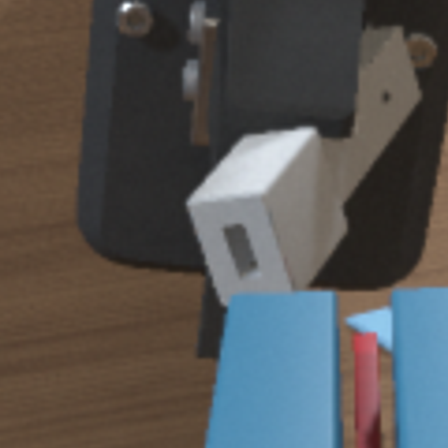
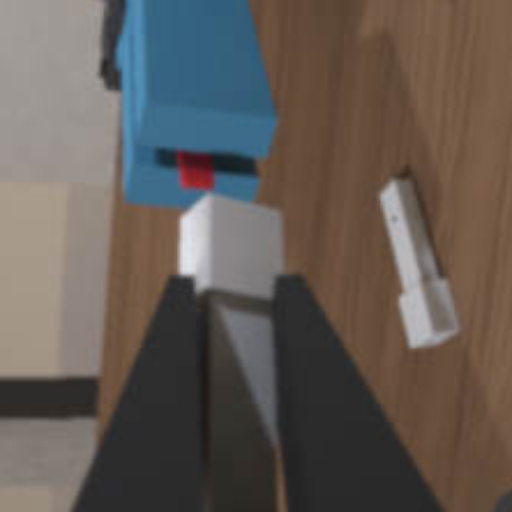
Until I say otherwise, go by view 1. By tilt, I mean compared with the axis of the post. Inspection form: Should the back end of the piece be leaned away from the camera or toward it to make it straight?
The back end should be leaned 2° away from the camera.
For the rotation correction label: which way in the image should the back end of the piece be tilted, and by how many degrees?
Left, 20°
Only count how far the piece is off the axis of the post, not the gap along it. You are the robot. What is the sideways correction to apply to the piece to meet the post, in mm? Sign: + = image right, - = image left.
+10.9 mm
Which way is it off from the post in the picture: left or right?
Left
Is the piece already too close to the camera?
No
